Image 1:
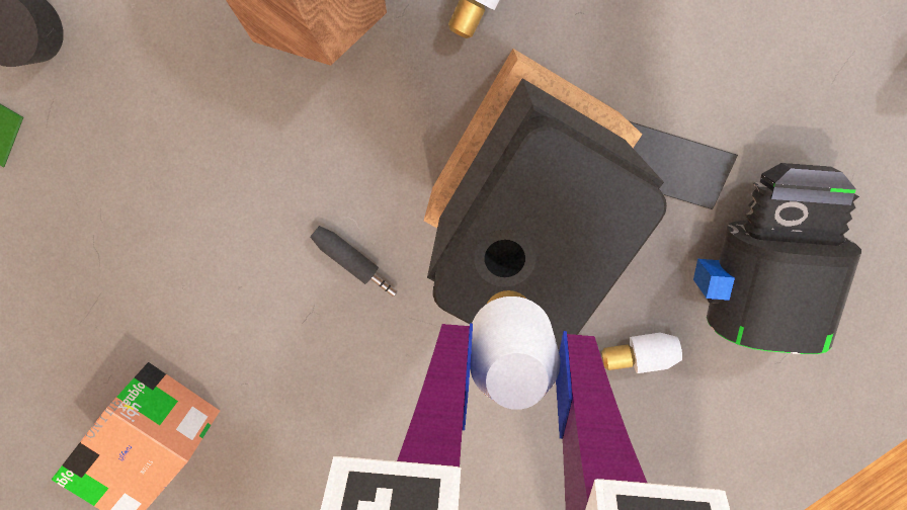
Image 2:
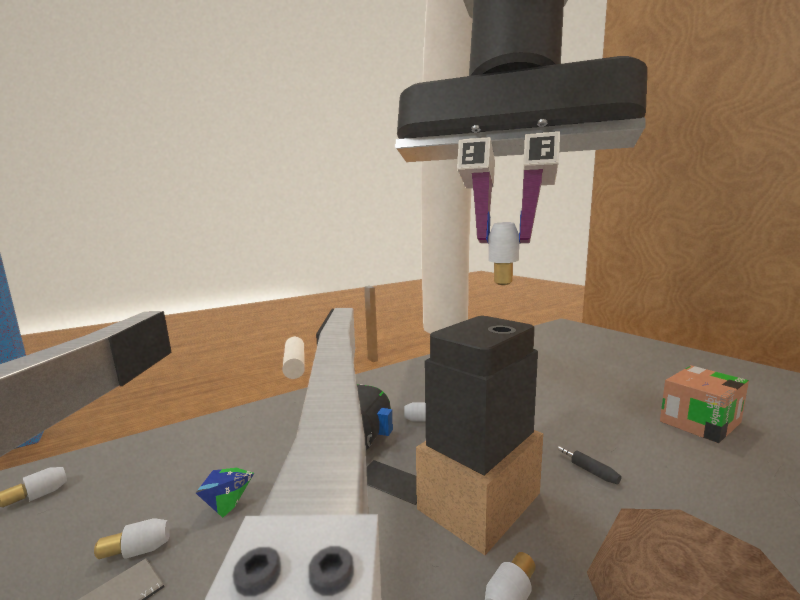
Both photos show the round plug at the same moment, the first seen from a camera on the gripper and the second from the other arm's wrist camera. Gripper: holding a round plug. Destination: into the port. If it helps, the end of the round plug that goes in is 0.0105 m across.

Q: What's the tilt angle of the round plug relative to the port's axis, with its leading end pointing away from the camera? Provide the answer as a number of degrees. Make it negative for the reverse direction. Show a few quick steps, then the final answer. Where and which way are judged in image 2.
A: If it were straight, the round plug would be seen about 80° from end-on
It's seen about 75° from end-on
Its back end leans 80 - 75 = 5° closer to the camera, so its leading end points farther from the camera
=> +5
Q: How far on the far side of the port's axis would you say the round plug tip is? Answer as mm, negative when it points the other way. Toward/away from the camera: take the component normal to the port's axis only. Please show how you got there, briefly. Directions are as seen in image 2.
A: Image 2: leading end at (503, 283), port at (501, 329)
Image 1: leading end at (507, 310), port at (504, 258)
Let g be the gap along the axis, d the offset away from image 2's camera, and s the offset to the right in image 2
s ≈ 0.0 mm
In image 2 it looks 26.6 mm out along the axis: 0.96 g + 0.29 d = 26.6
In image 1 it looks 11.6 mm out along the axis: 0.38 g + 0.92 d - 0.08 s = 11.6
Solving: g = 27.3 mm, d = 1.3 mm
=> +1.3
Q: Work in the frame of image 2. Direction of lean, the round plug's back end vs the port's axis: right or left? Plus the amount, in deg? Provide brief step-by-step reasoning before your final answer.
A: Leading end at (503, 283)
30 mm back along its center line: (503, 231)
If it were straight, that would be at (504, 231)
The difference has a component of 0.9 px left
At about 1.85 px/mm, that's 0.9 / 1.85 = 0.5 mm
Its back end leans asin(0.5 / 30) = 1° that way, so its leading end points right
=> left, 1°
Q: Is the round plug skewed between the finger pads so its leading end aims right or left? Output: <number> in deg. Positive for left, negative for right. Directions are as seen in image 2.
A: -1
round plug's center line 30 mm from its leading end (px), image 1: (515, 369)
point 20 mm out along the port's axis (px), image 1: (507, 290)
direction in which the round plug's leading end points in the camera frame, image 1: [0.03, -0.28, 0.96]
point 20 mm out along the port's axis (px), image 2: (502, 296)
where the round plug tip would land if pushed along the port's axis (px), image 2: (501, 328)
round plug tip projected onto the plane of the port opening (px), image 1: (504, 263)
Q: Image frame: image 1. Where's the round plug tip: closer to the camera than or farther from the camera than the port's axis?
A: farther
